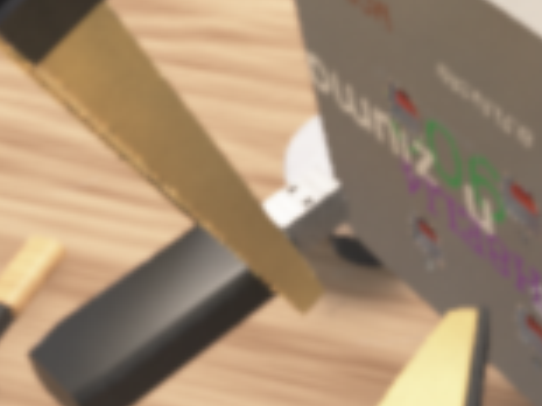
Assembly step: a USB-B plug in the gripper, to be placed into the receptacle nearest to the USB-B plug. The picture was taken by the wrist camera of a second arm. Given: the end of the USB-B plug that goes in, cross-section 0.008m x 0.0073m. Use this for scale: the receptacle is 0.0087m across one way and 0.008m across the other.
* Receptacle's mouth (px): (403, 108)
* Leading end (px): (331, 190)
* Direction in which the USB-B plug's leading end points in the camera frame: [0.67, -0.51, 0.54]
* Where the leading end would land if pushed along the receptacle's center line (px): (410, 145)
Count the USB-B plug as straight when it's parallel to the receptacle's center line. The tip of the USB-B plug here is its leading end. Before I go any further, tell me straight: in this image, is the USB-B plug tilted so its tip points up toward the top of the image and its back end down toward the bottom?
Yes
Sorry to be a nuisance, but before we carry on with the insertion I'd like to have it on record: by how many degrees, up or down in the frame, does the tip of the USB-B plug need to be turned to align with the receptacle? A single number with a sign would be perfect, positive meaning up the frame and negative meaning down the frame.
-6°
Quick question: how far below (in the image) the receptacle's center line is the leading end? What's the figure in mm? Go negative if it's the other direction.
6
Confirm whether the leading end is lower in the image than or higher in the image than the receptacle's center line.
Lower
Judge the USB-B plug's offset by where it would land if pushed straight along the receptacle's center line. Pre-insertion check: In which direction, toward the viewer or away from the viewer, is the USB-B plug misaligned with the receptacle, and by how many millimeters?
Away from the viewer, 5 mm
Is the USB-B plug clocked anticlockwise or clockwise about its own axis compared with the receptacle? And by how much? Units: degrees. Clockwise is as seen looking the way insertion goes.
Can't tell exactly from this view: probably between 12 deg clockwise and 20 deg anticlockwise. I'd look again from closer, or from another side.
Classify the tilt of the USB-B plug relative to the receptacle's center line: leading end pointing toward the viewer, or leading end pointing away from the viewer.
Away
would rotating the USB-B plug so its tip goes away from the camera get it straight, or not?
no
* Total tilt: 8 deg
